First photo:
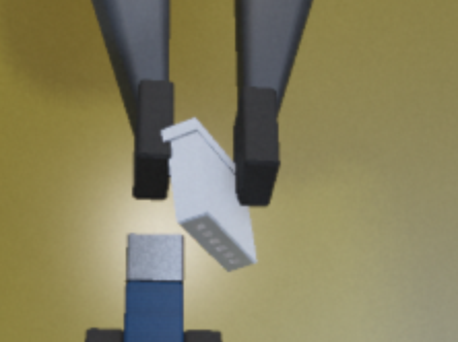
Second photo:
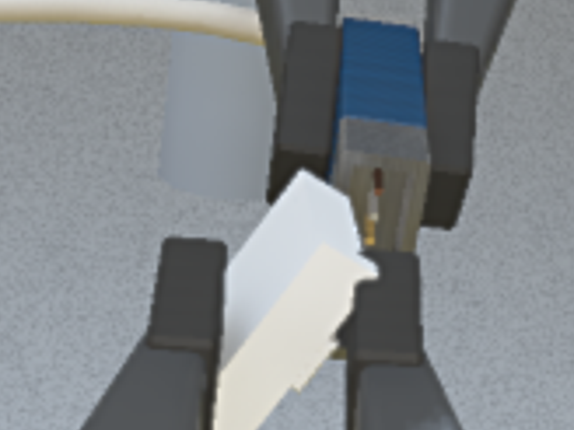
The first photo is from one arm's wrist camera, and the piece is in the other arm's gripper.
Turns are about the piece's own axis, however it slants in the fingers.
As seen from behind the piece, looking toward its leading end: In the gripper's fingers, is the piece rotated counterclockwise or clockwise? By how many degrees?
32° clockwise
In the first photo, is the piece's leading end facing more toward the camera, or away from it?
Toward
